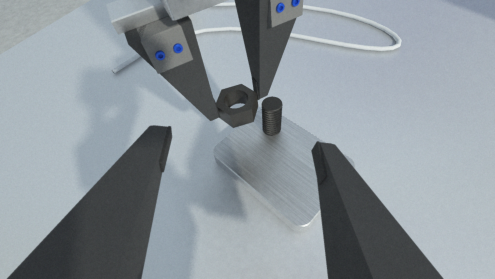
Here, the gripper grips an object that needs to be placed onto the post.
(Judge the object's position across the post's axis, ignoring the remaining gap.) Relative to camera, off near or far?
Near
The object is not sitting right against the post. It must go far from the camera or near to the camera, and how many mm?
Far from the camera, by 9.1 mm.
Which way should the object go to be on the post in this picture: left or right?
right
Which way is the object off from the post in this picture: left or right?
left
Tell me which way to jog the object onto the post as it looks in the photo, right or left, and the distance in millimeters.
Right, 24.6 millimeters
